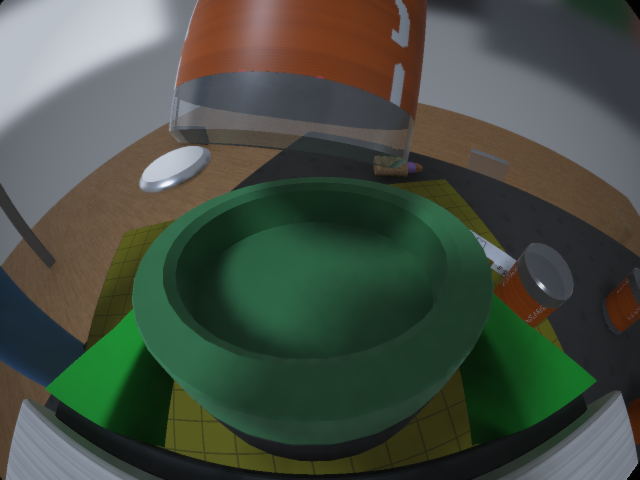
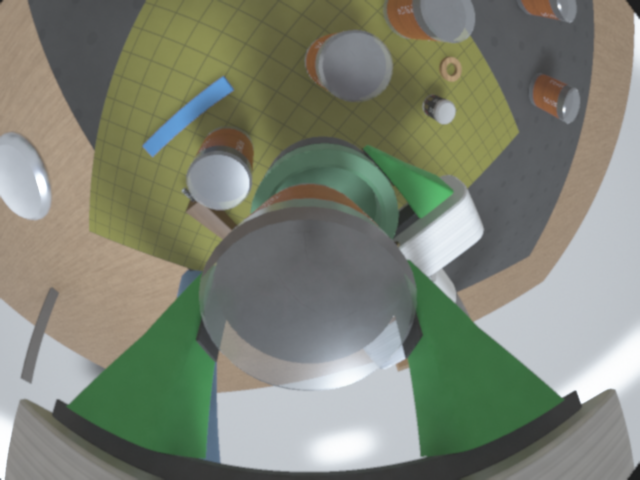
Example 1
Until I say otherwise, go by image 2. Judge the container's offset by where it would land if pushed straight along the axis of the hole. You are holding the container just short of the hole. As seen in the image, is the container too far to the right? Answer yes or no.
No
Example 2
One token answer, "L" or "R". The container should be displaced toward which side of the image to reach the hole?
R
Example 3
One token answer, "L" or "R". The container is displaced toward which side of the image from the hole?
L
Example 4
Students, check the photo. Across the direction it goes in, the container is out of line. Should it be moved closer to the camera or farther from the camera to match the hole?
Farther
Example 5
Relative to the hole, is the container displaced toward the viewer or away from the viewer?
Toward the viewer
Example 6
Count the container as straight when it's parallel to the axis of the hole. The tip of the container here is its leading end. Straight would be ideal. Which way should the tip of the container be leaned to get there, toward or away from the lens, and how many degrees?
Toward the lens, 15°
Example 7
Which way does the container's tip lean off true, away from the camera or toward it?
Away
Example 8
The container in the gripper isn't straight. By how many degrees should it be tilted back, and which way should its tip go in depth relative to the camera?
15°, tip toward the camera
